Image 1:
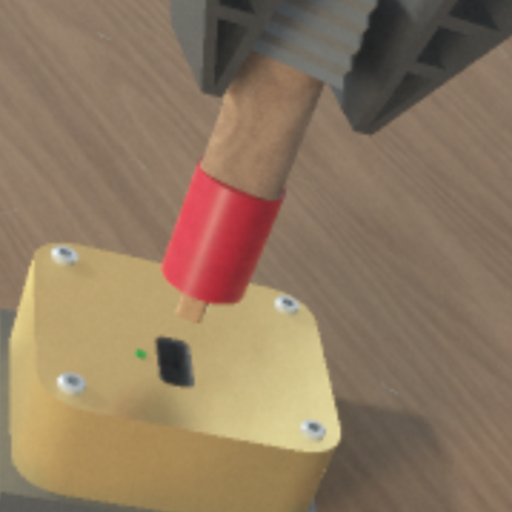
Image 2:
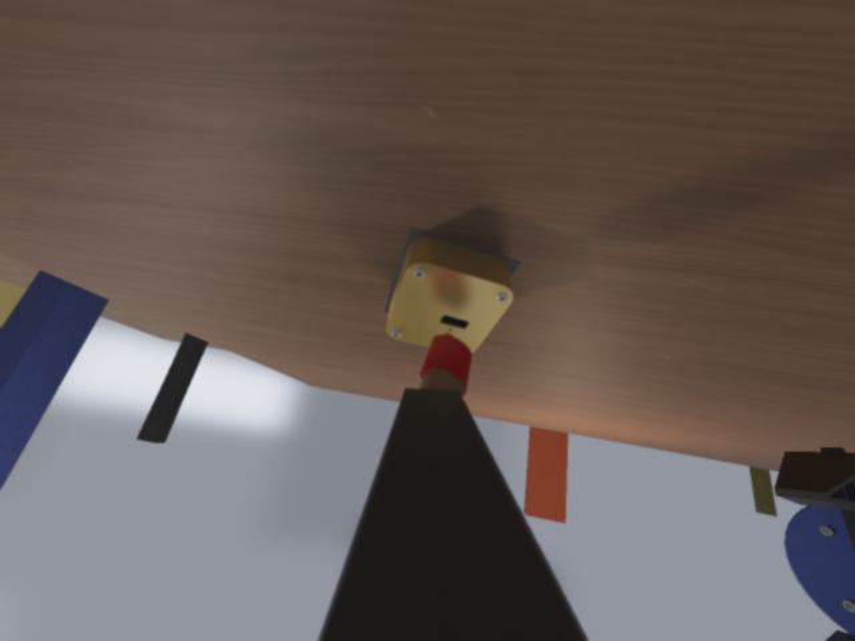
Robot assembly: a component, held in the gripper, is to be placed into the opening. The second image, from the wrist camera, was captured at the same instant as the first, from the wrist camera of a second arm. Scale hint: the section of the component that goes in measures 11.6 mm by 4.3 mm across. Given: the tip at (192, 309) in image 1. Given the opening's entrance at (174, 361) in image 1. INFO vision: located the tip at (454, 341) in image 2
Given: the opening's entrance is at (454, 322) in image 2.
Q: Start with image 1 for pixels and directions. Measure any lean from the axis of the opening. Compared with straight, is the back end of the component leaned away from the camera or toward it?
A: Away from the camera
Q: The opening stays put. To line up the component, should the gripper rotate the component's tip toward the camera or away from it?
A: Rotate the tip 12° away from the camera.
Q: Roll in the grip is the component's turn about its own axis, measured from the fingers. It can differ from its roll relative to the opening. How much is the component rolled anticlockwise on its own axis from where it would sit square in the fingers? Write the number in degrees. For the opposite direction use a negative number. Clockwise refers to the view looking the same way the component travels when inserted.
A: -30
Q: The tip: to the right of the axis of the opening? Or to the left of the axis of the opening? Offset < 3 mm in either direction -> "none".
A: none
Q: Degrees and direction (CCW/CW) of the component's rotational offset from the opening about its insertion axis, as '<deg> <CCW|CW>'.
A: 18 CW
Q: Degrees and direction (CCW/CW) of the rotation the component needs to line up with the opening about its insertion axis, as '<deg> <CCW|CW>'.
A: 18 CCW
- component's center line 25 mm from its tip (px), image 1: (245, 170)
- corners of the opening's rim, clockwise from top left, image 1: (157, 337), (186, 343), (192, 387), (162, 381)
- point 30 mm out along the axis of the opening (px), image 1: (227, 213)
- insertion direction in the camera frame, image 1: [-0.39, 0.71, 0.59]
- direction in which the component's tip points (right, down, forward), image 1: [-0.41, 0.82, 0.40]
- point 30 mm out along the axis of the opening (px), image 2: (453, 378)
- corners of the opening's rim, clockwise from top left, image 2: (444, 315), (469, 322), (464, 328), (440, 322)
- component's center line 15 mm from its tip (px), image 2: (447, 365)
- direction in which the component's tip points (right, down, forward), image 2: [0.23, -0.63, 0.74]
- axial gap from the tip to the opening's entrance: 11.0 mm
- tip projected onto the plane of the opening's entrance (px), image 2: (454, 322)
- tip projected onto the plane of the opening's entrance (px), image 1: (173, 361)
